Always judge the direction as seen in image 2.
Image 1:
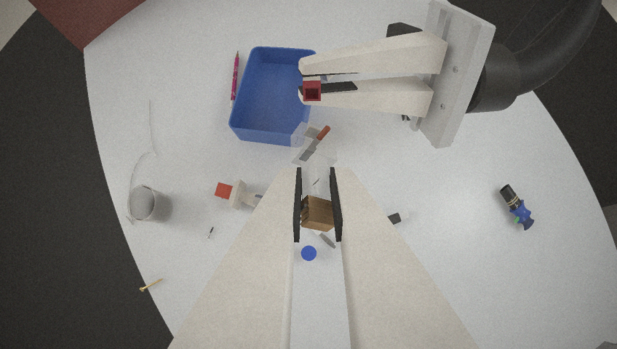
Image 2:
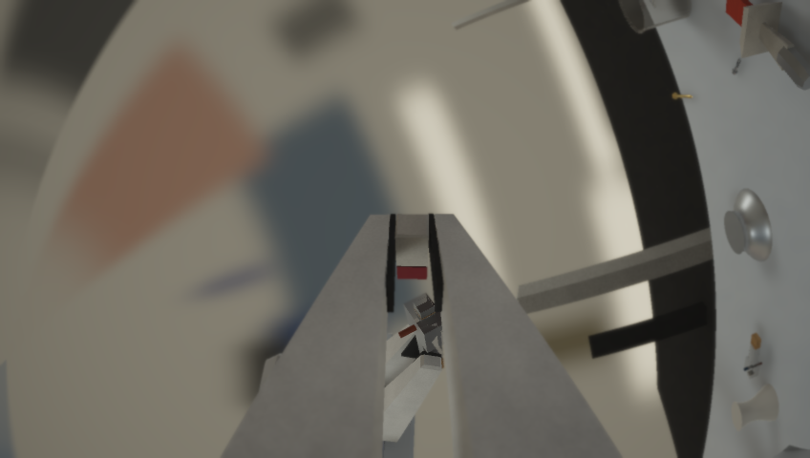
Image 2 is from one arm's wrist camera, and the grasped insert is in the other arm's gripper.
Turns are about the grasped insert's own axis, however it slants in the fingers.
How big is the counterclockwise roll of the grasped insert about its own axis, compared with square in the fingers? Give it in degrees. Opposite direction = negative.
30.8
